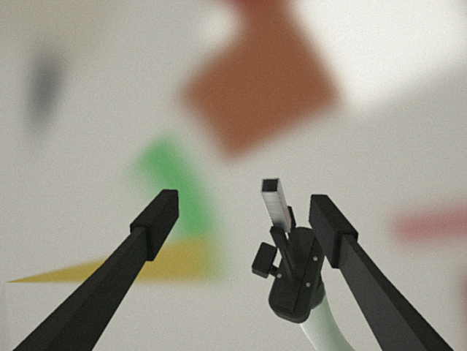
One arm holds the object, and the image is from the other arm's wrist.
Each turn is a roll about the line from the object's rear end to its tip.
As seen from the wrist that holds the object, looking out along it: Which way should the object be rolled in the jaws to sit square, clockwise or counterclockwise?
Counterclockwise
